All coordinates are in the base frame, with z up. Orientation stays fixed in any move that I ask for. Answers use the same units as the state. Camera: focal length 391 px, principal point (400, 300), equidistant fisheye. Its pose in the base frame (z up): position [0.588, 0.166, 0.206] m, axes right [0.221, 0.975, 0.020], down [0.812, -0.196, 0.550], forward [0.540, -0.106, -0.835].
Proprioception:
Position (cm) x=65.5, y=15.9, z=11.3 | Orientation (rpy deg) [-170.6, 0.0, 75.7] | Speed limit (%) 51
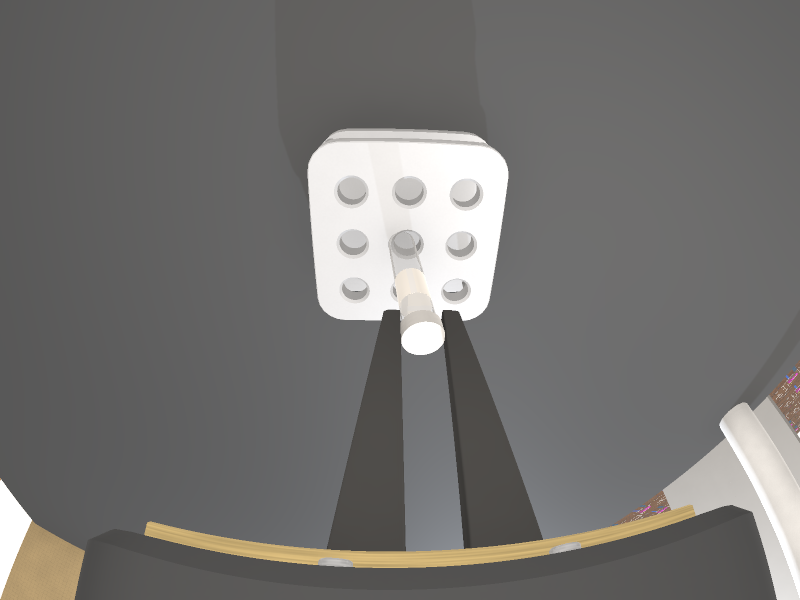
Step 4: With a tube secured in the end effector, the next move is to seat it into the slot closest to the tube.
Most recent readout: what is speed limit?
51%
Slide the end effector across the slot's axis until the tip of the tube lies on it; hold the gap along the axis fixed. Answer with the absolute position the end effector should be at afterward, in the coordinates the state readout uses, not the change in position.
x=65.7, y=16.1, z=11.3
